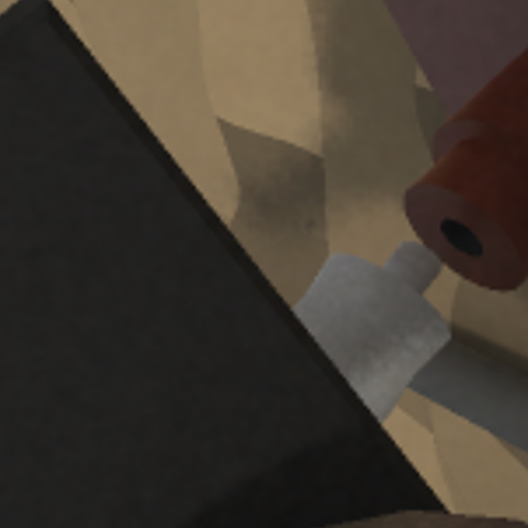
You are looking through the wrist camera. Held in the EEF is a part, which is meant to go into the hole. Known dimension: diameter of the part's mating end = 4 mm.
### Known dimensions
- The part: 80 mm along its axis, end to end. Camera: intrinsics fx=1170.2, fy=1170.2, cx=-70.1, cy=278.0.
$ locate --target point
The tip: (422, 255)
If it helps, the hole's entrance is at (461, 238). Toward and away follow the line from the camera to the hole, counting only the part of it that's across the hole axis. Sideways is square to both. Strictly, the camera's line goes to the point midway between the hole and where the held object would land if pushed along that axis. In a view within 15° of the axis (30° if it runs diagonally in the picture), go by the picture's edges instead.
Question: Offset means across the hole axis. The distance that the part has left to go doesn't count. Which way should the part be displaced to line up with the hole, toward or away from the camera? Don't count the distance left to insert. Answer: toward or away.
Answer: toward
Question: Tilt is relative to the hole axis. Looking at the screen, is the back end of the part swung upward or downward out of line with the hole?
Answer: downward
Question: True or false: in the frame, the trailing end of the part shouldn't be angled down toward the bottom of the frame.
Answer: True
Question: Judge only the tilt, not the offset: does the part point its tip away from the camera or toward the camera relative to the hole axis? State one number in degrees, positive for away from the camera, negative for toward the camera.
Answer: -4
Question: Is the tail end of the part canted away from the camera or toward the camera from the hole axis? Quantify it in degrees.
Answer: 4° away
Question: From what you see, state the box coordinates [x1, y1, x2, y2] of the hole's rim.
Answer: [440, 219, 482, 256]
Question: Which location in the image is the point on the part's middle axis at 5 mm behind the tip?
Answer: (387, 298)
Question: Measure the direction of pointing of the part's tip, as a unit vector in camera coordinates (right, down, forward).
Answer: [0.65, -0.75, 0.09]
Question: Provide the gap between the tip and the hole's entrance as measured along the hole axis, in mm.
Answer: 3
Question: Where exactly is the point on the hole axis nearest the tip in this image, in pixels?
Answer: (438, 259)
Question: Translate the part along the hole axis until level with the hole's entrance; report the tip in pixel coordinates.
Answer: (445, 233)
